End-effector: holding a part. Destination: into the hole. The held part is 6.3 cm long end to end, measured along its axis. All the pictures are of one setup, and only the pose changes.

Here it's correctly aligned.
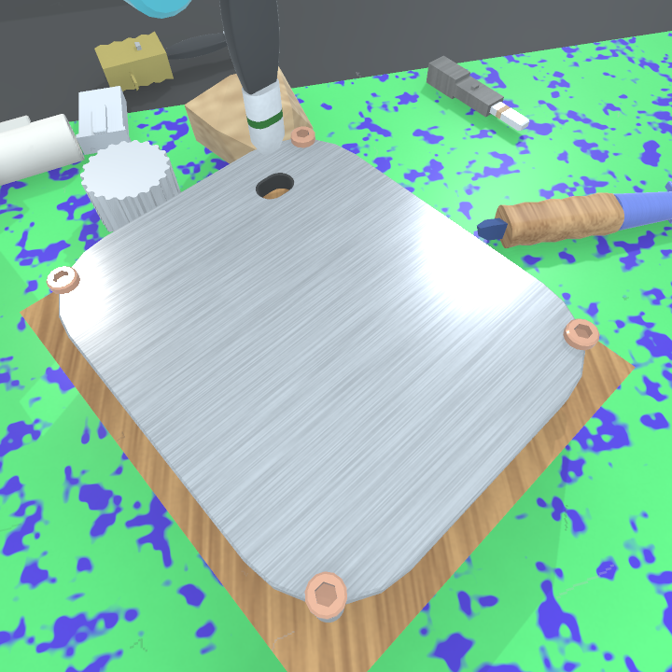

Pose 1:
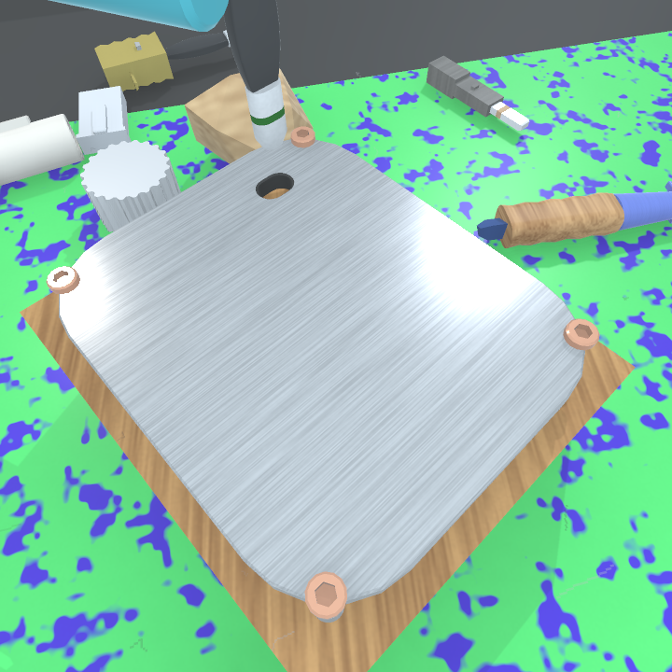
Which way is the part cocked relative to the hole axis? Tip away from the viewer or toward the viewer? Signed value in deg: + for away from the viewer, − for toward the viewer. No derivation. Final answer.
-1
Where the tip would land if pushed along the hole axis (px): (276, 170)
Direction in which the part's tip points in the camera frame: [0.04, 0.54, 0.84]

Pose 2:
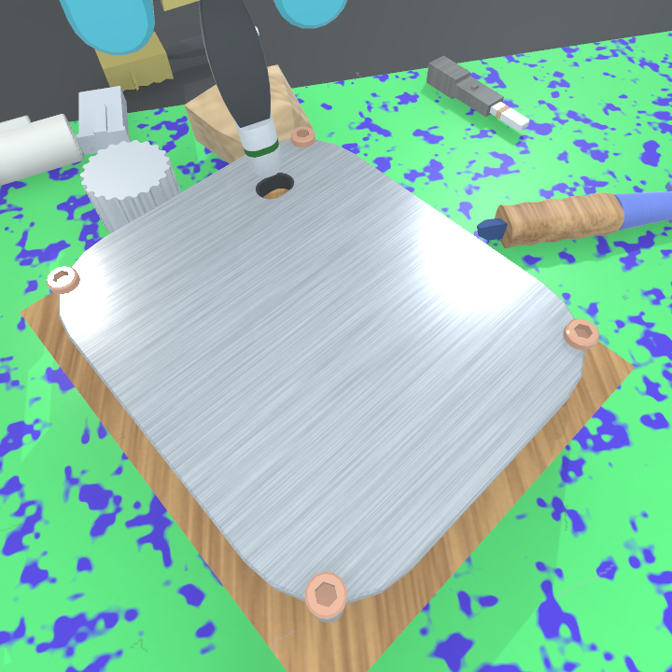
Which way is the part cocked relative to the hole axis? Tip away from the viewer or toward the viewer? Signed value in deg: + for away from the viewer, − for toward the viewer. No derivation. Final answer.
+4
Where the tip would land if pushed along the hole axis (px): (270, 182)
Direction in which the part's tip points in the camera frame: [0.10, 0.46, 0.88]

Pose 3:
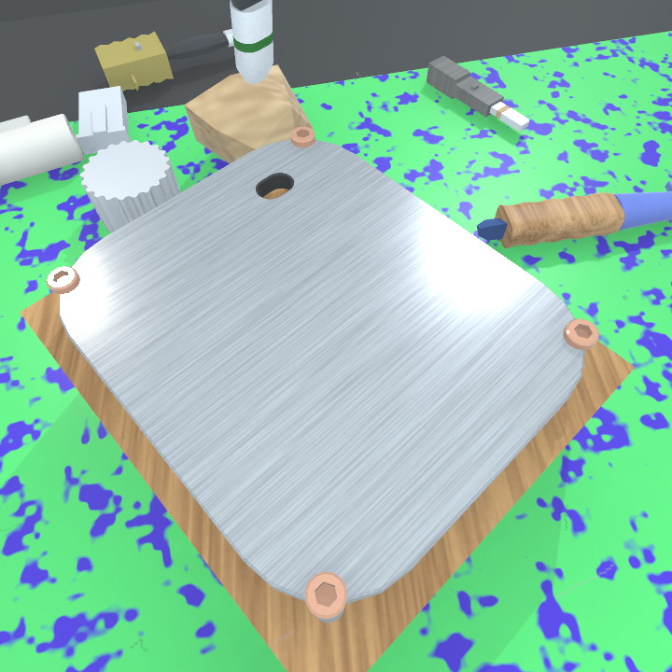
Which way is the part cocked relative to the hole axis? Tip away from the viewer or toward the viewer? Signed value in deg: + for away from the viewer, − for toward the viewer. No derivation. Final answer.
+5
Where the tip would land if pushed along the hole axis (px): (271, 178)
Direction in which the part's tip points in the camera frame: [-0.08, 0.46, 0.88]

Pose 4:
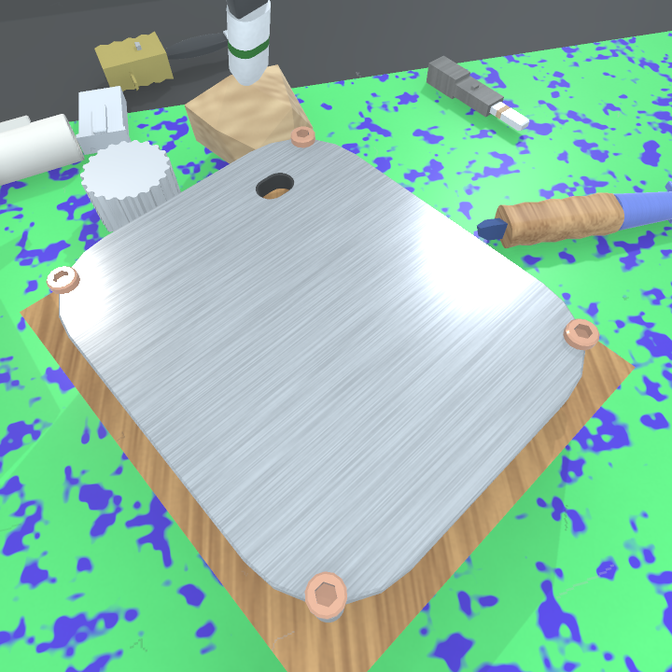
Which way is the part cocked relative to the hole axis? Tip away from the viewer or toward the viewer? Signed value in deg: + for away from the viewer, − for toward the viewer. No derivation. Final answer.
+14
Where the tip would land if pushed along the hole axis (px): (267, 191)
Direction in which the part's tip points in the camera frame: [-0.15, 0.33, 0.93]

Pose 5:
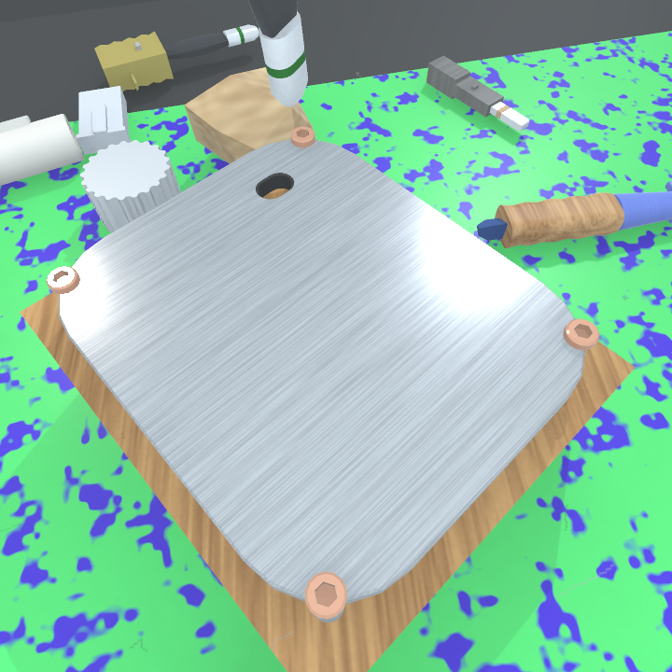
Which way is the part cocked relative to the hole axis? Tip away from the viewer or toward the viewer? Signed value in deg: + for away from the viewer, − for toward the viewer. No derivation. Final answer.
+8
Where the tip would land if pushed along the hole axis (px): (301, 204)
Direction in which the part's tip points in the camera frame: [0.05, 0.40, 0.92]

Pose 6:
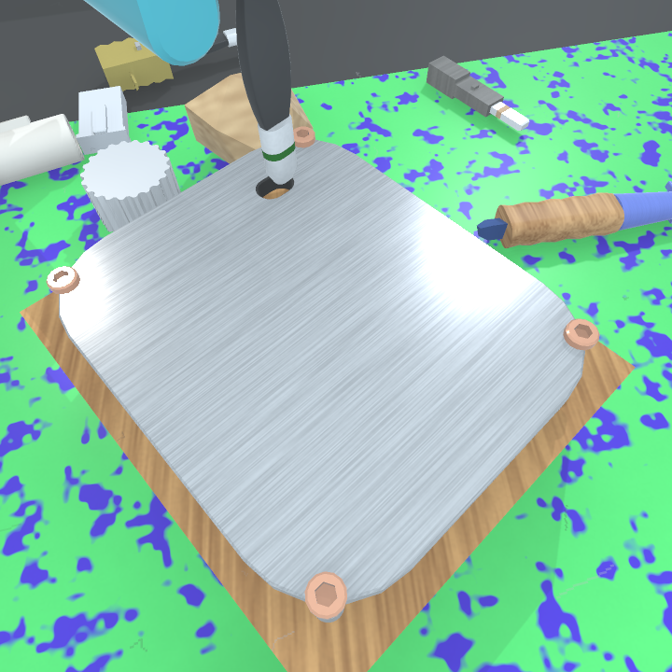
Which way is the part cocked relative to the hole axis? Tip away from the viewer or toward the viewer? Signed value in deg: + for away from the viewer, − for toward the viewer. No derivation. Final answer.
-2
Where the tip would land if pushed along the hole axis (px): (284, 185)
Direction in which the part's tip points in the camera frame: [0.04, 0.56, 0.83]

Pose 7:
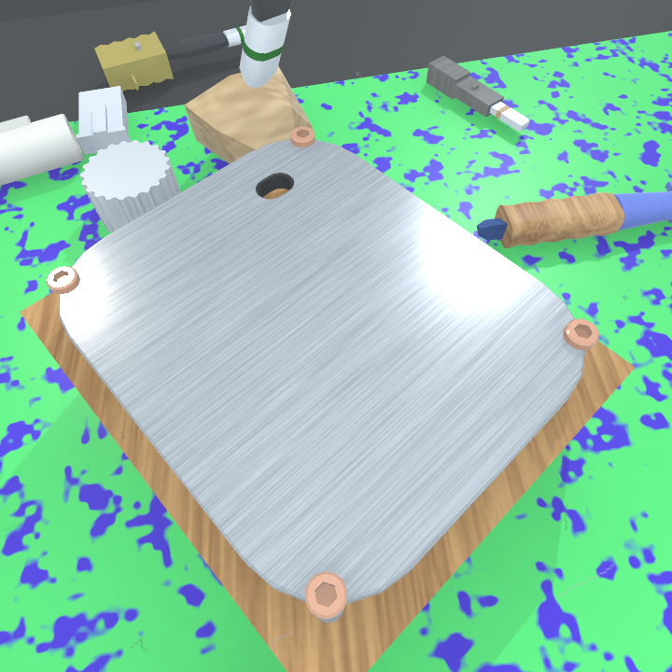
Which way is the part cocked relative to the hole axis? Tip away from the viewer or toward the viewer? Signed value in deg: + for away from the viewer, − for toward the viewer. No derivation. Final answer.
+13
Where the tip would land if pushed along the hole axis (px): (271, 182)
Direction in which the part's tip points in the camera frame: [-0.30, 0.36, 0.88]
